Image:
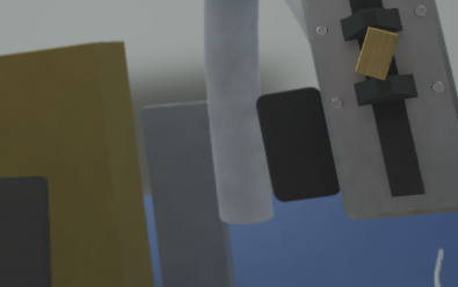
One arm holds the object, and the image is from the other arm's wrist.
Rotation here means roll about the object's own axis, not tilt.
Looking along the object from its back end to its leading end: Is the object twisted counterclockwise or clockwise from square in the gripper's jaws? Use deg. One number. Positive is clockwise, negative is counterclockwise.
-27
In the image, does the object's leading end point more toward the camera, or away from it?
toward
